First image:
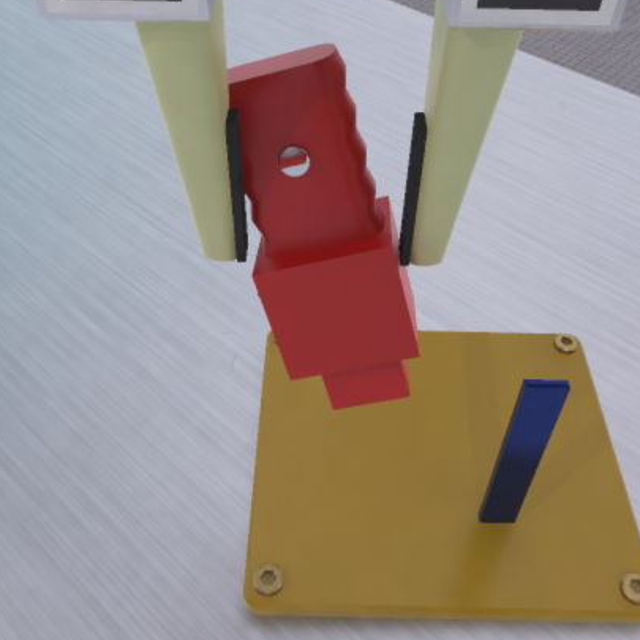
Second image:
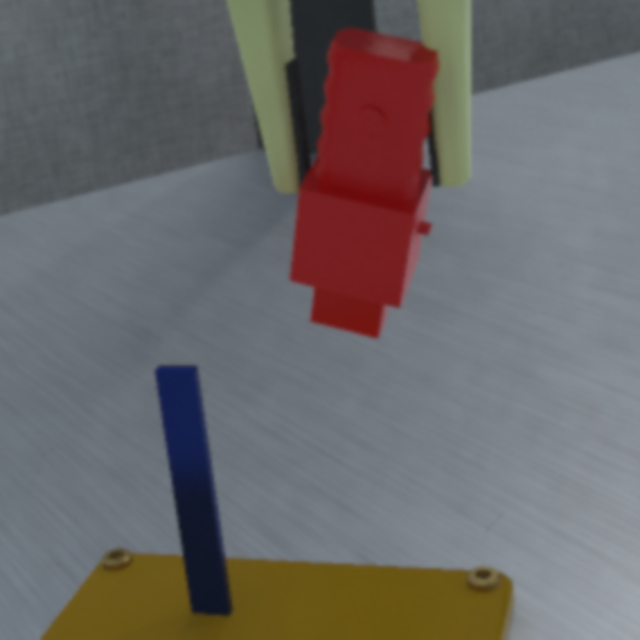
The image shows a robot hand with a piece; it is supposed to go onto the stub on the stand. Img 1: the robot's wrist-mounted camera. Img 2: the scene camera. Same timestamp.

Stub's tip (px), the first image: (547, 381)
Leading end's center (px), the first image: (371, 391)
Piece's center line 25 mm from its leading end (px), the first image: (334, 270)
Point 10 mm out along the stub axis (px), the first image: (560, 347)
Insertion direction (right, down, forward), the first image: [-0.02, 0.71, 0.70]
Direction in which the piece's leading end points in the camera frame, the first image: [0.26, 0.83, 0.49]
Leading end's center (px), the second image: (348, 320)
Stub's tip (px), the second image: (175, 366)
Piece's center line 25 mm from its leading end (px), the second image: (363, 210)
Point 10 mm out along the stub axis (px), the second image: (168, 317)
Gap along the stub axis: 6 mm
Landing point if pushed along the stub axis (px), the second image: (351, 350)
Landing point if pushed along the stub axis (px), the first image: (368, 411)
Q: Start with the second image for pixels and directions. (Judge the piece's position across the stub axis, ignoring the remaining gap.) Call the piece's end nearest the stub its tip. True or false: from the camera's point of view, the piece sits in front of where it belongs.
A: True
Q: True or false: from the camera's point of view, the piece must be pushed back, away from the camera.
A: True
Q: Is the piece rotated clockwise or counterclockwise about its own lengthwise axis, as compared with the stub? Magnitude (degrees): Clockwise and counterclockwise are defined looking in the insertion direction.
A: 0 degrees
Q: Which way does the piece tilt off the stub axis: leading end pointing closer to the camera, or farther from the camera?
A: Farther
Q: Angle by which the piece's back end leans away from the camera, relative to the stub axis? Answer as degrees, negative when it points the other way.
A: -18
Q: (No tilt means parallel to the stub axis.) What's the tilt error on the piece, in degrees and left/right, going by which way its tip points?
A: 10° left
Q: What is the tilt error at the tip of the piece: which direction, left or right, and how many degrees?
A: Left, 10°
